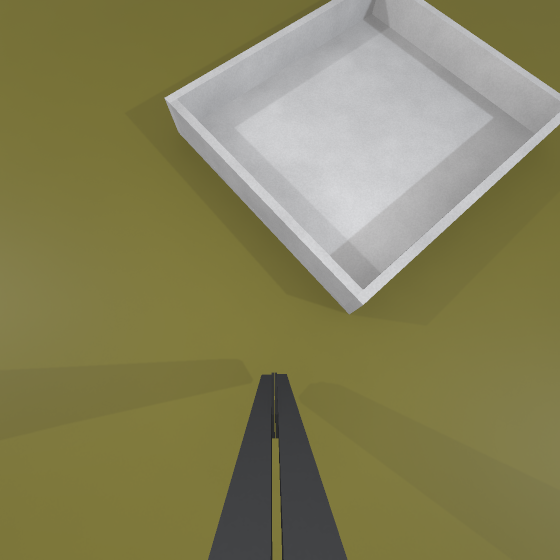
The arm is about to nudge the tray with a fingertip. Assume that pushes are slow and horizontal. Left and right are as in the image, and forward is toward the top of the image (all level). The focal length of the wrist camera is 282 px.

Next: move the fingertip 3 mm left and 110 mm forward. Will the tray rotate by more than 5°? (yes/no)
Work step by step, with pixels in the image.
The push goes from (274, 382) to (269, 137).
In the image, it goes mostly up.
The center of mass is at (364, 127). Projected to the push's height, it's at (368, 119).
The push's line passes left of the center of mass.
Pushing up, left of the center of mass, turns it clockwise.
Answer: yes

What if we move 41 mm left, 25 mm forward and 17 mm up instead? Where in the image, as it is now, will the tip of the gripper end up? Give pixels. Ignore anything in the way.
(148, 303)

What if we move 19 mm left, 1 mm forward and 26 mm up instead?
(203, 384)

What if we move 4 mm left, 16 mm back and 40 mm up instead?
(256, 474)
